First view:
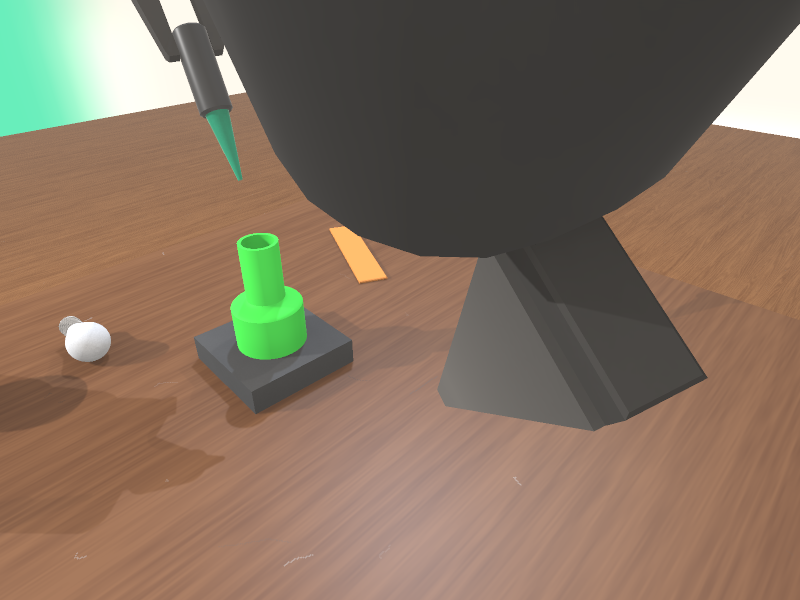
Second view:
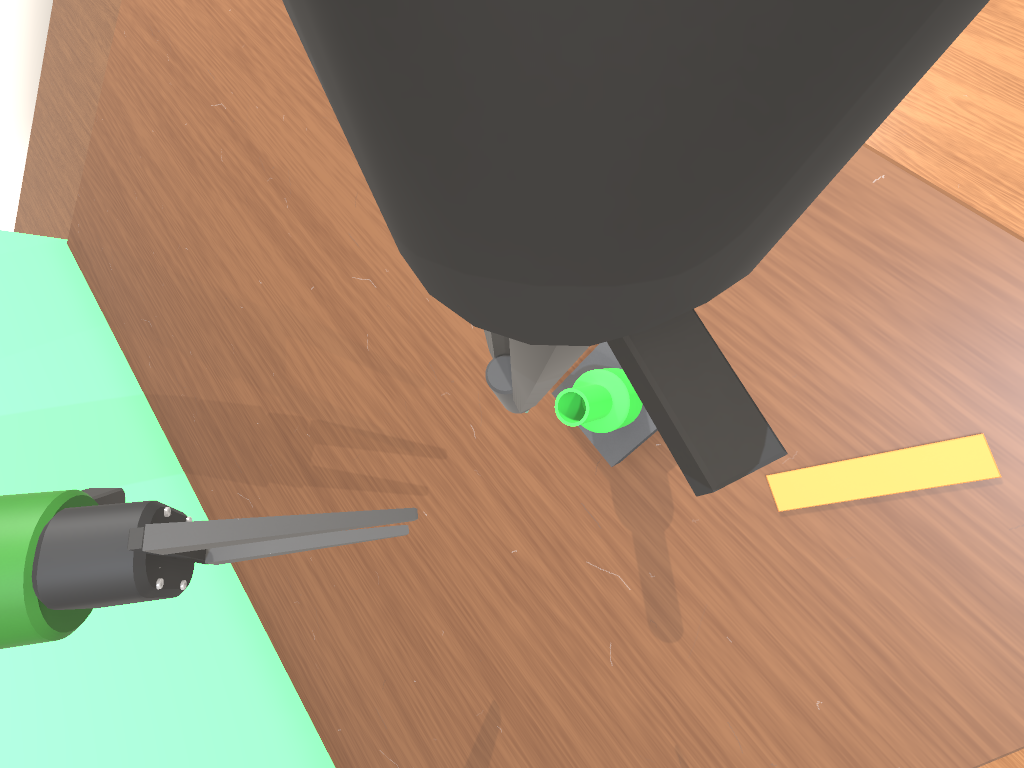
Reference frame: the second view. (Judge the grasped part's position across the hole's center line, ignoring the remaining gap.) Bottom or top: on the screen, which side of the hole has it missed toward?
top

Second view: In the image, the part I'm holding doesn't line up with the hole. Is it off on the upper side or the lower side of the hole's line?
upper

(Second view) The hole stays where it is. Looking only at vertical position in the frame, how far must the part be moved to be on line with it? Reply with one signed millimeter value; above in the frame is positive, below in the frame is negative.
-3.1 mm

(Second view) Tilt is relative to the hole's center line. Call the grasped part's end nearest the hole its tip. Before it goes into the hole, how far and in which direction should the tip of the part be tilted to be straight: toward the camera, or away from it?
28° toward the camera

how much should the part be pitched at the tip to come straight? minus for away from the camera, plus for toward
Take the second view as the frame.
+28°

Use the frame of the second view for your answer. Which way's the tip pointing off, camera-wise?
Away from the camera.

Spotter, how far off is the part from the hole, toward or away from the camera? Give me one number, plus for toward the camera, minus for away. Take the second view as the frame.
-6.6 mm

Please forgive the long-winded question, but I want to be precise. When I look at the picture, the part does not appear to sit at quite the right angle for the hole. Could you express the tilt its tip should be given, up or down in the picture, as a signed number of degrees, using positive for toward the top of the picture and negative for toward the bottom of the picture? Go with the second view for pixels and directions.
+12°

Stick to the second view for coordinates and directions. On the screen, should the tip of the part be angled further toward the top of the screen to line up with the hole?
Yes
